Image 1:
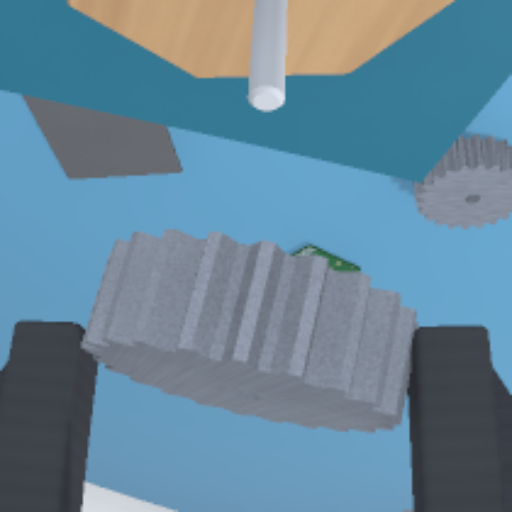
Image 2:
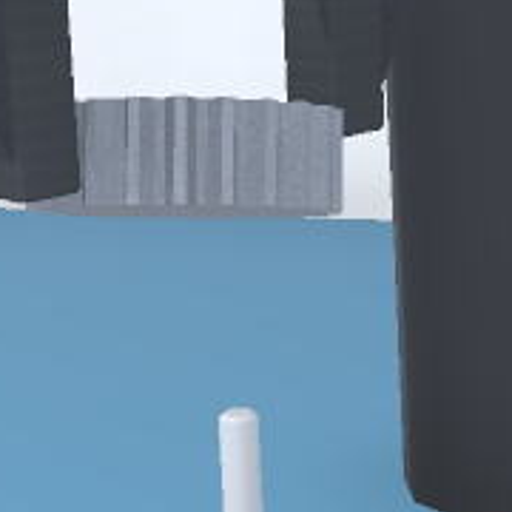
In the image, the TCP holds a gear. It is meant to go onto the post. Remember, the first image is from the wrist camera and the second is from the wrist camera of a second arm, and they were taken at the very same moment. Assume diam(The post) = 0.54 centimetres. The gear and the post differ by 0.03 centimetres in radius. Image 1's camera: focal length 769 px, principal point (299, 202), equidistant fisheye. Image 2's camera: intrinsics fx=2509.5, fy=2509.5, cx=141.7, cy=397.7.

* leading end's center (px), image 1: (262, 296)
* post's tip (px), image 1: (266, 102)
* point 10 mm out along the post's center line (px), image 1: (263, 156)
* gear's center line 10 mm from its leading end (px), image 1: (245, 366)
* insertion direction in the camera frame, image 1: [0.01, -0.83, 0.56]
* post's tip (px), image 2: (238, 412)
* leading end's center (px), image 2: (183, 211)
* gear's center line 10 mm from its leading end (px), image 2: (184, 137)
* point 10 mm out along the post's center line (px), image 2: (234, 341)
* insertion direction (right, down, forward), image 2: [0.06, 0.96, 0.28]
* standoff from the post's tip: 0.0264 m
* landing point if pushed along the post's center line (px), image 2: (194, 398)
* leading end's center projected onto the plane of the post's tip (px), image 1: (268, 143)

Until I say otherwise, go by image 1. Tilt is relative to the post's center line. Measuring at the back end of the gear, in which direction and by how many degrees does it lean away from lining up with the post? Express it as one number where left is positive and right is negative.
+11.3°

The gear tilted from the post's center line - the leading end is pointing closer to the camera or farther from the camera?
closer

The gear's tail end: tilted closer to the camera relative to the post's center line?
no

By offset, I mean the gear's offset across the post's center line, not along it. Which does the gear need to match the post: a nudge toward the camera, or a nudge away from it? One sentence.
It needs a nudge toward the camera.

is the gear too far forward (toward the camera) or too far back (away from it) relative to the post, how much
too far back, 9.7 mm

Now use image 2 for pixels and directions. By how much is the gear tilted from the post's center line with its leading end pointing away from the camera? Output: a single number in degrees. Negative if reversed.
-14.7

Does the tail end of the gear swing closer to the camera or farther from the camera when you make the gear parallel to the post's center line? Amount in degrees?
14.7° closer
